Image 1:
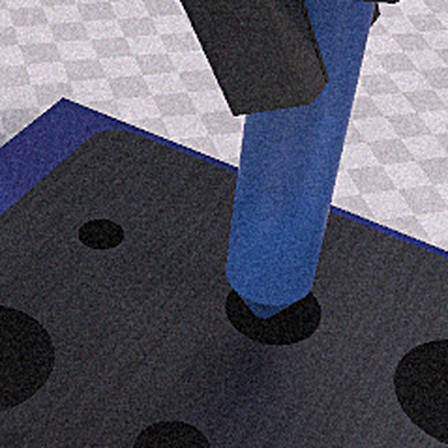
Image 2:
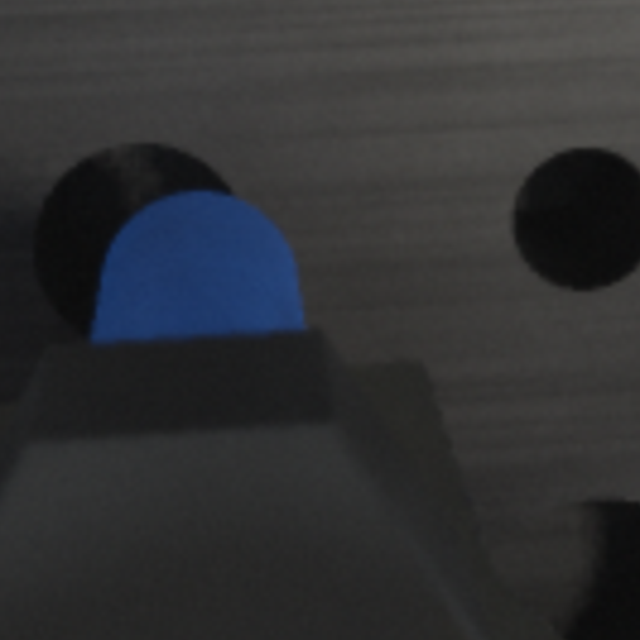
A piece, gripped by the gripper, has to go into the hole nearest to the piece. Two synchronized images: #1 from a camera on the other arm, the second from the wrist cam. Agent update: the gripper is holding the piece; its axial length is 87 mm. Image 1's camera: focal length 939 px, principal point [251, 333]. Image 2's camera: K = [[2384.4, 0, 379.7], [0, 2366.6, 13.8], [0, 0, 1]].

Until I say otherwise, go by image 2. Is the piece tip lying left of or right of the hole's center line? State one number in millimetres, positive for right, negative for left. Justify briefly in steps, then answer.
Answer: Leading end at [200, 257], hole at [141, 247]
Gap along the axis ≈ 3.8 mm
Pushed straight in, it lands at [199, 246]
Its miss has a component of 58.2 px right
Scale that way ≈ 11.46 px/mm
Offset = 58.2 / 11.46 = 5.1 mm
Final answer: +5.1

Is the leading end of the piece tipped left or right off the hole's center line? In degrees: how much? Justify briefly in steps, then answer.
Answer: Leading end at [200, 257]
50 mm back along its center line: [198, 447]
If it were straight, that would be at [209, 446]
The difference has a component of 10.3 px left
At about 15.33 px/mm, that's 10.3 / 15.33 = 0.7 mm
Its rear end leans asin(0.7 / 50) = 1° that way, so its leading end points right
Final answer: right, 1 degree
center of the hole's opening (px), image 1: [273, 309]
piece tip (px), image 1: [263, 311]
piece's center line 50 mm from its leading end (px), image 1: [304, 76]
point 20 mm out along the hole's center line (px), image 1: [287, 231]
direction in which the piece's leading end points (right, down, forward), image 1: [-0.11, 0.68, 0.72]
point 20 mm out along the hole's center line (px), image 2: [138, 308]
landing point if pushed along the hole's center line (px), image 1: [260, 324]

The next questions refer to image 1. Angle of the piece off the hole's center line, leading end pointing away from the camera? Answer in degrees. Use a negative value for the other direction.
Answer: -1
